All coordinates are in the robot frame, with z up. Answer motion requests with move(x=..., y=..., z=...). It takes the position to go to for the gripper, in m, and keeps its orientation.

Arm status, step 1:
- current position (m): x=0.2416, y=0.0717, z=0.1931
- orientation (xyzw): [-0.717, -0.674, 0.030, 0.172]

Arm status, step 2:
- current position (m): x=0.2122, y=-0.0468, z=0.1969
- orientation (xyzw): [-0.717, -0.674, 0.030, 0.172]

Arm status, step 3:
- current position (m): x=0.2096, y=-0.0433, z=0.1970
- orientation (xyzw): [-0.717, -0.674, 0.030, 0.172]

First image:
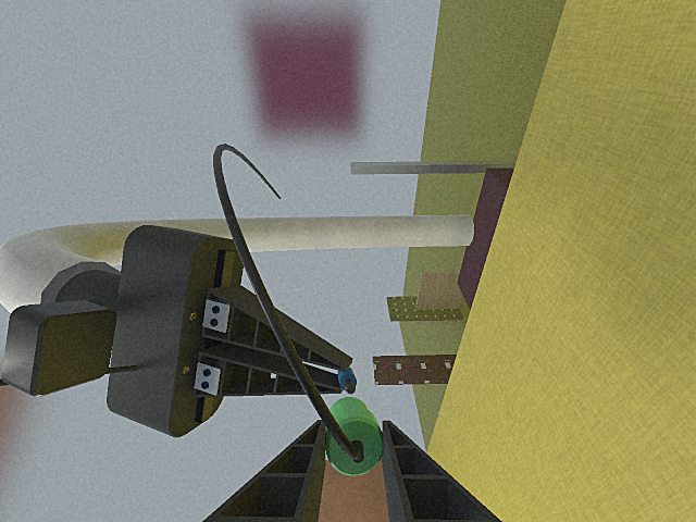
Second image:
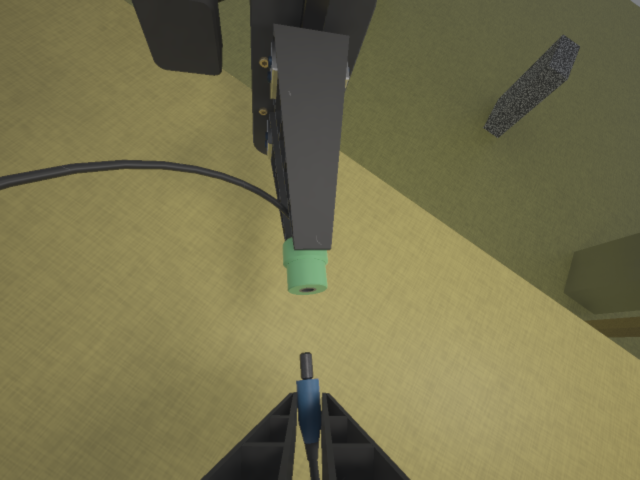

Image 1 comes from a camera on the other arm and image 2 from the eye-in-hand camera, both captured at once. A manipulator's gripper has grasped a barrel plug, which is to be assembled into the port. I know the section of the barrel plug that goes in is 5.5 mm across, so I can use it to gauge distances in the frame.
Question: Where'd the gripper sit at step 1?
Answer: x=0.2416, y=0.0717, z=0.1931
